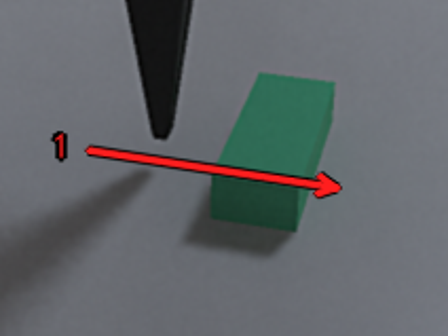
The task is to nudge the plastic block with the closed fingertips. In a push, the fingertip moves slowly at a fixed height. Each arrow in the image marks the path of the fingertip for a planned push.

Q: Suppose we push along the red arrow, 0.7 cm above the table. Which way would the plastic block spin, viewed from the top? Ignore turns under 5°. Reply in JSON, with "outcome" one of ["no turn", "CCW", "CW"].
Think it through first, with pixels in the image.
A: The push goes from [89, 150] to [335, 187].
In the image, it goes mostly right.
The center of mass is at [276, 146].
The push's line passes below the center of mass.
Pushing right, below the center of mass, turns it counterclockwise.
Answer: {"outcome": "CCW"}
